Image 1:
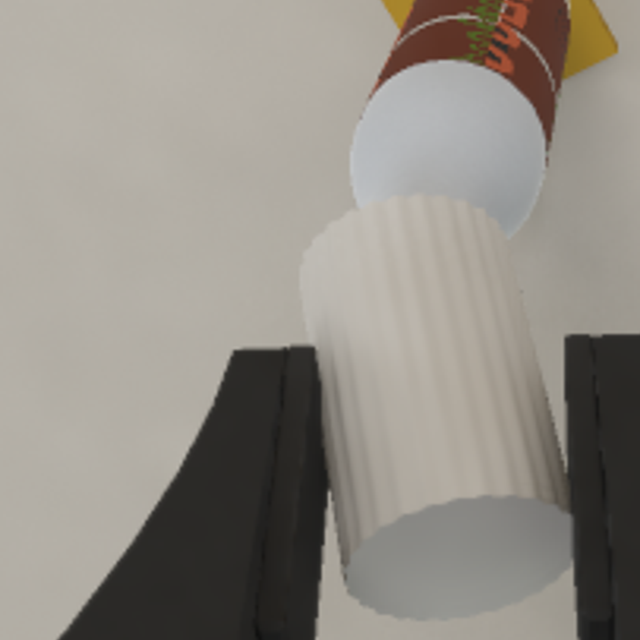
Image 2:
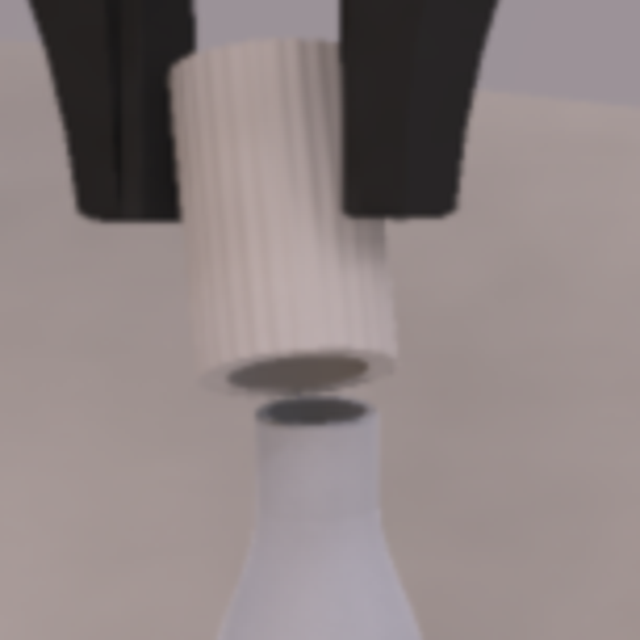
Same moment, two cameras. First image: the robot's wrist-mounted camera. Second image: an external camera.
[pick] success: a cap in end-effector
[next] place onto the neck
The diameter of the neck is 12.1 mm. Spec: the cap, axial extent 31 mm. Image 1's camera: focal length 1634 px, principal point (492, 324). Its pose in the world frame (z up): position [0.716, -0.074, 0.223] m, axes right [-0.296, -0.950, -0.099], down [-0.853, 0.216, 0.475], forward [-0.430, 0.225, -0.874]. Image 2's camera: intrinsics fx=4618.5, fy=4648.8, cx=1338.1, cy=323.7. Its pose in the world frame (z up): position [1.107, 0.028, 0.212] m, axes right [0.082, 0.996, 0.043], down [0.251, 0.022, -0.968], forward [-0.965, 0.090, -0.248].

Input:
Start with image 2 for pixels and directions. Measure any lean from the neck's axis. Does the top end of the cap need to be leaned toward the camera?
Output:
Yes
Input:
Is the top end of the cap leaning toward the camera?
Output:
No
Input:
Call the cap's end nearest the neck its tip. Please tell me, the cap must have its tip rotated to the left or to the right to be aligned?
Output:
To the left.
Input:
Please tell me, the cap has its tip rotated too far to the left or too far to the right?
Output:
Too far to the right.
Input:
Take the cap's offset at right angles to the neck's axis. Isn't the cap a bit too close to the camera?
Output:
Yes
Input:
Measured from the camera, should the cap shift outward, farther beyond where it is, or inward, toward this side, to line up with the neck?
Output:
Outward
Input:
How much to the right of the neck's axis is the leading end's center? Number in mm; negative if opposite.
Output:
-1.7
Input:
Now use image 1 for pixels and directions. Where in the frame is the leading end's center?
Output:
(405, 266)
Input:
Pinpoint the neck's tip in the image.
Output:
(410, 278)
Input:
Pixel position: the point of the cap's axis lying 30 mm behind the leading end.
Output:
(461, 545)
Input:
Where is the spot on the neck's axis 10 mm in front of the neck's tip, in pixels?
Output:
(395, 327)
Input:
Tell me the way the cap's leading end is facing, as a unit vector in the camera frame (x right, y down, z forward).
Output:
[-0.18, -0.78, 0.60]
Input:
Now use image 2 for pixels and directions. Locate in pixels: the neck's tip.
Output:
(316, 411)
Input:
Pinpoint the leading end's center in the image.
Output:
(298, 372)
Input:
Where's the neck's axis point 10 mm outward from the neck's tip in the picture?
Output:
(315, 313)
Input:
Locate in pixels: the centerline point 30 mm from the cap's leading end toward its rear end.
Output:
(270, 82)
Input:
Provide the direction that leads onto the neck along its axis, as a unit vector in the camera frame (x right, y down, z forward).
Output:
[-0.04, 0.97, 0.25]
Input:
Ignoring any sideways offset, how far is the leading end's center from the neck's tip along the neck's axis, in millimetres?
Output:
4.8 mm
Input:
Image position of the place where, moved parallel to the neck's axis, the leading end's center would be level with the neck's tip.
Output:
(298, 420)
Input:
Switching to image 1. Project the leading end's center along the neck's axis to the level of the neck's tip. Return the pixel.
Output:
(412, 243)
